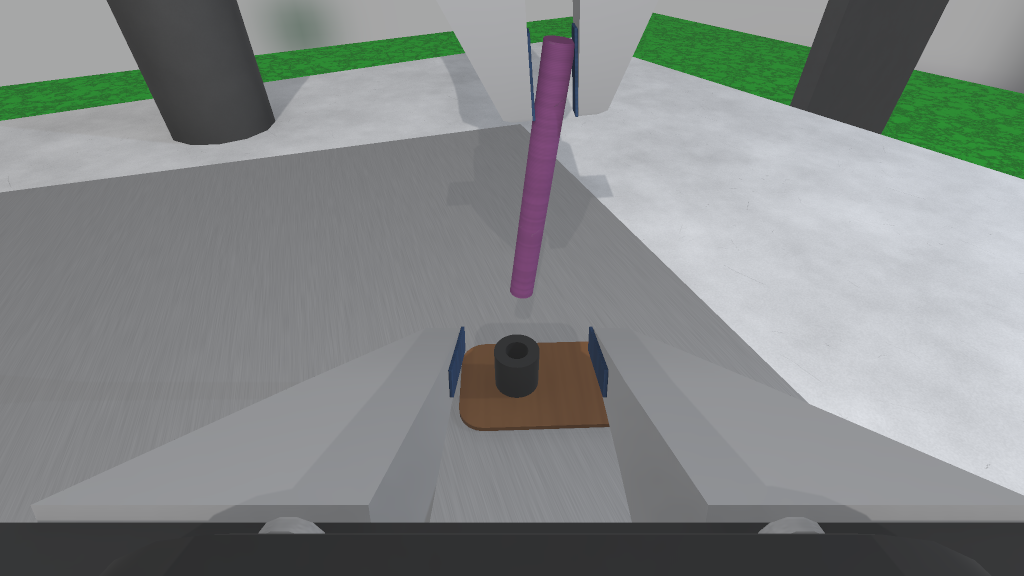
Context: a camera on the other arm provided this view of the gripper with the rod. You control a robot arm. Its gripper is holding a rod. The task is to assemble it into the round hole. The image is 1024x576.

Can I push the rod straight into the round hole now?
No. Tilt the rod's tail end 6 degrees to the left, pivoting on its lower end. Shift the rod 1.4 mm to the left and 2.1 mm away from the viewer. Then push it straight in.
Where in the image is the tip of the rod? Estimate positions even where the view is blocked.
[521, 291]
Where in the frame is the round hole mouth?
[516, 350]
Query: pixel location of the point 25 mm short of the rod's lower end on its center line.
[531, 223]
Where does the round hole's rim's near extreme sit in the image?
[516, 359]
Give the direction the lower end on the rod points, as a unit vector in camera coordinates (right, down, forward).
[-0.12, 0.76, 0.64]
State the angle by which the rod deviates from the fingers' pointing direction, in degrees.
12 degrees
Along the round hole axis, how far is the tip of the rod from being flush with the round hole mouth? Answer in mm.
29.5 mm
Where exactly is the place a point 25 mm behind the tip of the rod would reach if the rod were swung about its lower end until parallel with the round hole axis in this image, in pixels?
[522, 222]
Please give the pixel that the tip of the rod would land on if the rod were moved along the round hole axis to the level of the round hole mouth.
[520, 354]
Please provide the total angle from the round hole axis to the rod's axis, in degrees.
6 degrees
